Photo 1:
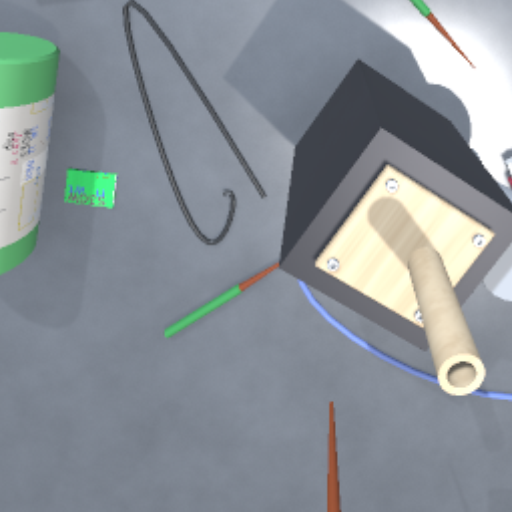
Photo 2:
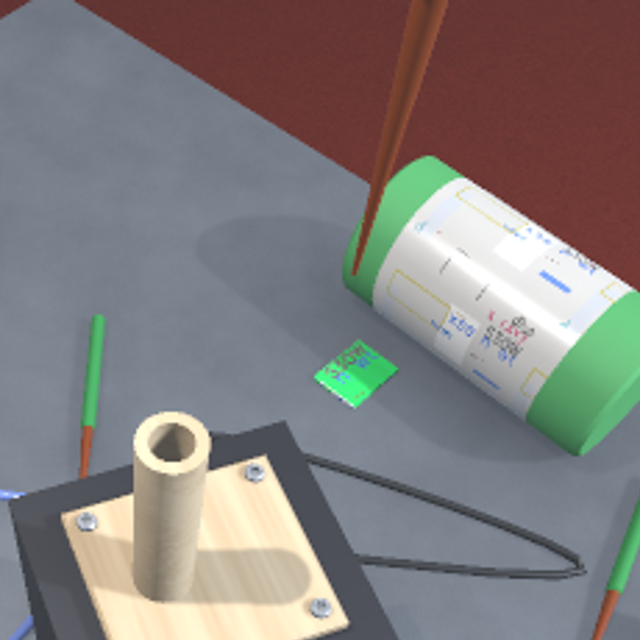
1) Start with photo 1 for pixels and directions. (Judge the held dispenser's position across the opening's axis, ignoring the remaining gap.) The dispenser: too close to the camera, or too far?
Too close

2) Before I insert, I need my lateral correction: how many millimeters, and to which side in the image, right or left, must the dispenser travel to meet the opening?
39 mm, right

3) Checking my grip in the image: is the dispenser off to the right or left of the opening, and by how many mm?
Left, 39 mm
